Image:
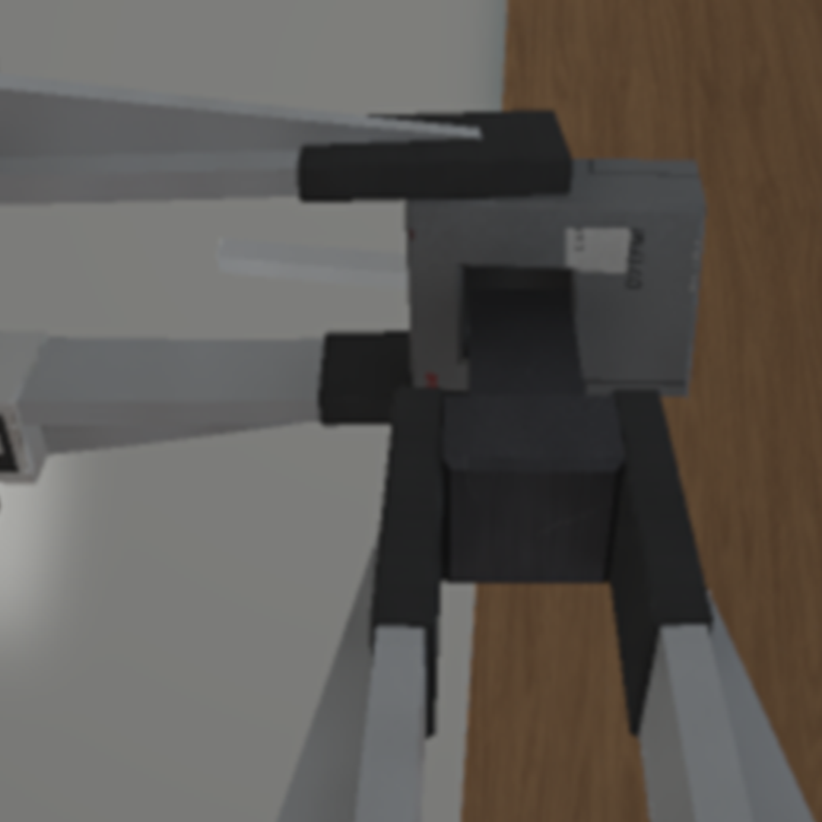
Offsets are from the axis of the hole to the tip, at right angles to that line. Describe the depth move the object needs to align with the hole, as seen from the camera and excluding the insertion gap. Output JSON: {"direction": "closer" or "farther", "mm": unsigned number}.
{"direction": "closer", "mm": 0.9}
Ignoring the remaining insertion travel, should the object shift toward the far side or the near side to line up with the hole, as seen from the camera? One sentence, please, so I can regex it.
It should shift toward the near side.
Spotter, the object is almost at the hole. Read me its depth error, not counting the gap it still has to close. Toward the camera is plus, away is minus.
-0.9 mm
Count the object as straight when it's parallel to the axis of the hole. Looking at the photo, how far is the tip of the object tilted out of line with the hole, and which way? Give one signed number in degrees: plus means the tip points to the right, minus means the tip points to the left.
-5°
